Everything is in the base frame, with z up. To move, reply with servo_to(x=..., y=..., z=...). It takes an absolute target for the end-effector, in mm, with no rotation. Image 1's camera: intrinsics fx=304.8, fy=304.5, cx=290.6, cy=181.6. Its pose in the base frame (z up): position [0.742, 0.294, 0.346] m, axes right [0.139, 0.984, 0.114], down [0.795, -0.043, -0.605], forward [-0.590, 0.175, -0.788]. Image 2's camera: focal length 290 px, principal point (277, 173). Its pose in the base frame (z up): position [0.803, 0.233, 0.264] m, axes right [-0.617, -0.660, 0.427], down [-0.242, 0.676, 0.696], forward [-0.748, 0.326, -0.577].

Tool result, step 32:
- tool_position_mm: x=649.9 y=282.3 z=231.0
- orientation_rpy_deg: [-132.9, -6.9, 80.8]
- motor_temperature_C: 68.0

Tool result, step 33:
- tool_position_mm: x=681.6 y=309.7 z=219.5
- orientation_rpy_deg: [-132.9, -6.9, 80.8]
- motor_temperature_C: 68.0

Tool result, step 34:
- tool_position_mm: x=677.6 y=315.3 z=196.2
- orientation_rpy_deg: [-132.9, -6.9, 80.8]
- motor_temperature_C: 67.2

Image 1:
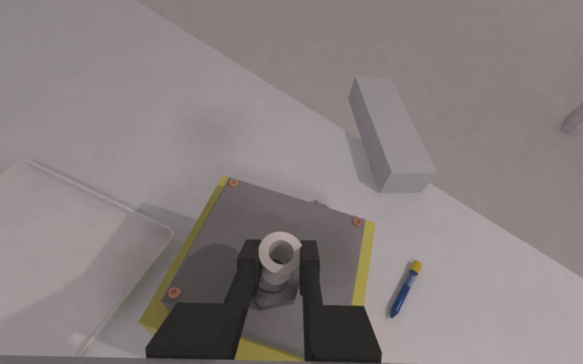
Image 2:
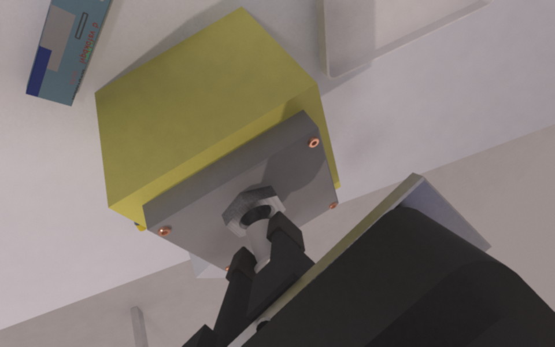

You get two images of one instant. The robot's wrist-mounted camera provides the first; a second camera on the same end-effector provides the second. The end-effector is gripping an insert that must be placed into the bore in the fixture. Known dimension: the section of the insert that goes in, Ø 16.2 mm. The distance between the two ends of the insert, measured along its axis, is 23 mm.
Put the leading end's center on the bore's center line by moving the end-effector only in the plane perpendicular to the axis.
servo_to(x=677.2, y=313.6, z=196.2)

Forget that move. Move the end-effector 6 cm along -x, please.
servo_to(x=617.6, y=315.3, z=196.2)

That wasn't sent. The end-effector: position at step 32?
x=649.9 y=282.3 z=231.0

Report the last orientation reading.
[-132.9, -6.9, 80.8]
